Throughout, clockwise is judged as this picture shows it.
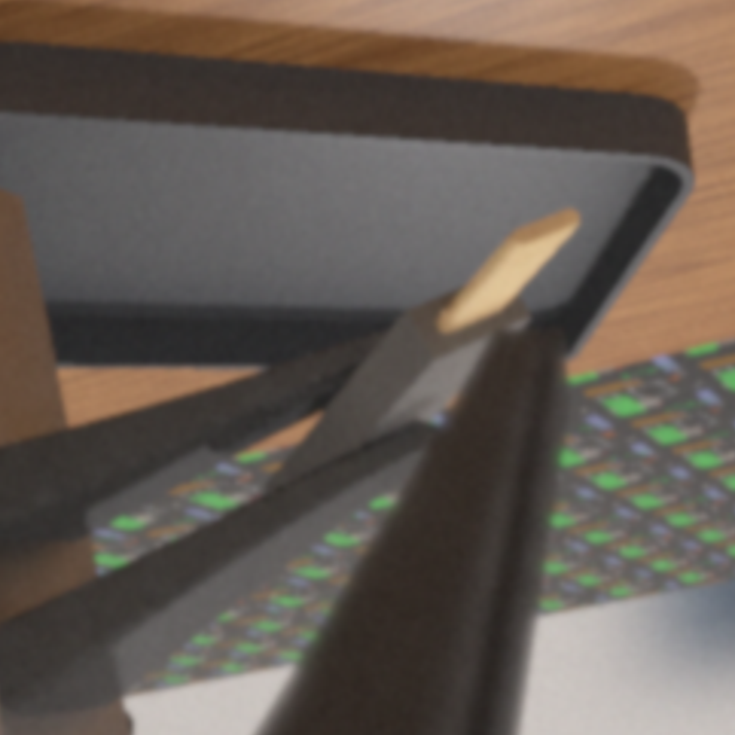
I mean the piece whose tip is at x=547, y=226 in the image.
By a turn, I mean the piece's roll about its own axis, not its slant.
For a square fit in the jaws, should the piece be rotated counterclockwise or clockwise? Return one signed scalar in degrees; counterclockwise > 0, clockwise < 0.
-13.5
